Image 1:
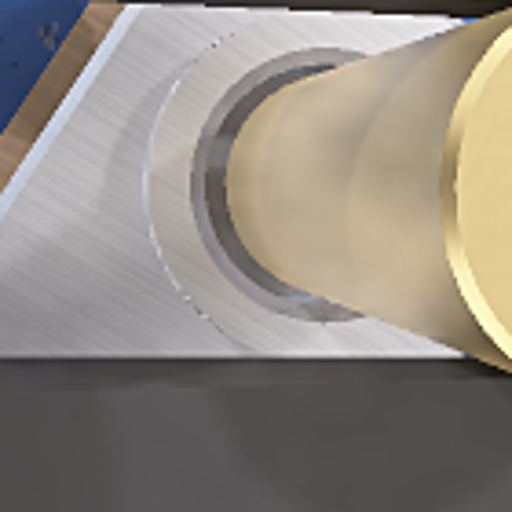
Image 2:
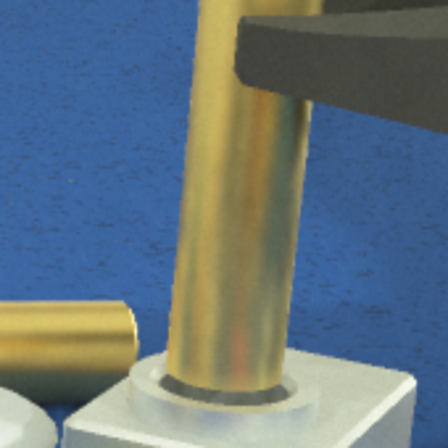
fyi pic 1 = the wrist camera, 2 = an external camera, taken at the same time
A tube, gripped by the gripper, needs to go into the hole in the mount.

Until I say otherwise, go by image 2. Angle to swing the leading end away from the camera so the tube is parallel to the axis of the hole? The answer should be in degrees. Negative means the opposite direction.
0
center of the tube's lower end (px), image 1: (336, 184)
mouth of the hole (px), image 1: (329, 185)
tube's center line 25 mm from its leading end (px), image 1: (387, 185)
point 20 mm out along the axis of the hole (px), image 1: (368, 186)
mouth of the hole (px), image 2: (224, 380)
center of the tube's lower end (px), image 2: (223, 372)
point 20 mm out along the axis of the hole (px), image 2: (233, 286)
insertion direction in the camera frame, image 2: [-0.08, 0.94, 0.34]
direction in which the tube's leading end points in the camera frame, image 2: [-0.09, 0.94, 0.34]
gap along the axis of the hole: 2 mm
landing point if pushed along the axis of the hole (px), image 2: (223, 381)
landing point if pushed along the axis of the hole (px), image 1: (332, 184)
